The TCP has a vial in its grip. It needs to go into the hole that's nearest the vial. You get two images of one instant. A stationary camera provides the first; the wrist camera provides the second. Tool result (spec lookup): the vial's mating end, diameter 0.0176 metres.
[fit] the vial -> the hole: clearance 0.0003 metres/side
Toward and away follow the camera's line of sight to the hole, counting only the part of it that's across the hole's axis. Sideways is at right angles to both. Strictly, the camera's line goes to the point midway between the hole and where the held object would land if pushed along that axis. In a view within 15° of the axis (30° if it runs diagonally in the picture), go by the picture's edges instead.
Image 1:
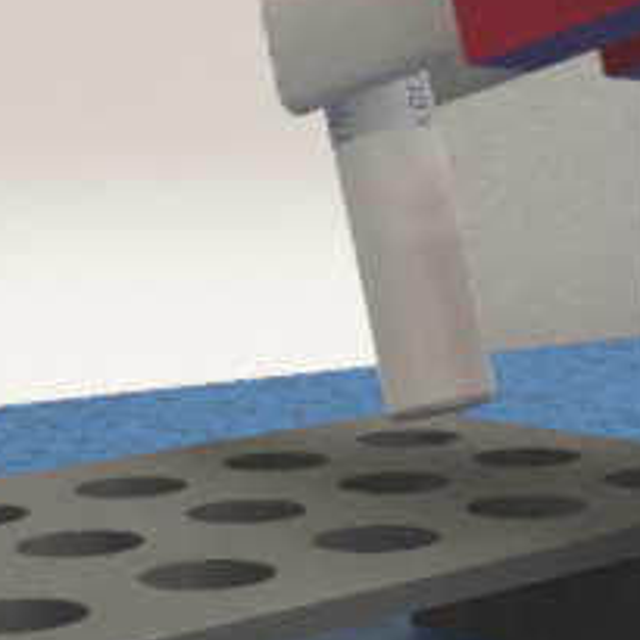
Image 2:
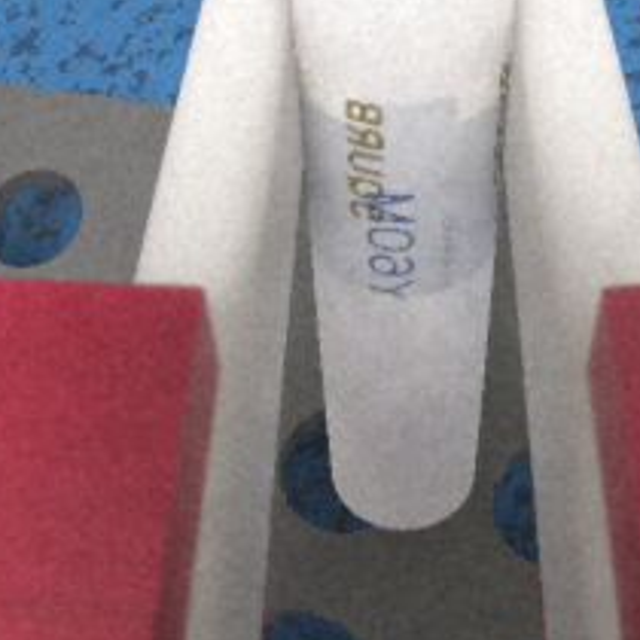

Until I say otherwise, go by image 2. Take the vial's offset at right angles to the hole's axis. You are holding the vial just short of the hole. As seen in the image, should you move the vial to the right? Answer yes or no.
No

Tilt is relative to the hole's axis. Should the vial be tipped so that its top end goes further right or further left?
left

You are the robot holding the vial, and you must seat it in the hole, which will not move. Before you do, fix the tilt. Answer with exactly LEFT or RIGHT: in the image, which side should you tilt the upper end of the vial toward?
LEFT

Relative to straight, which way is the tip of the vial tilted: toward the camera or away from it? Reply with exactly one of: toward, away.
toward

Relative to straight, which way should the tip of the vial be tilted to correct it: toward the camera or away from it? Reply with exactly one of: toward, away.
away

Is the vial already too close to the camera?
Yes

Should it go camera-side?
No.
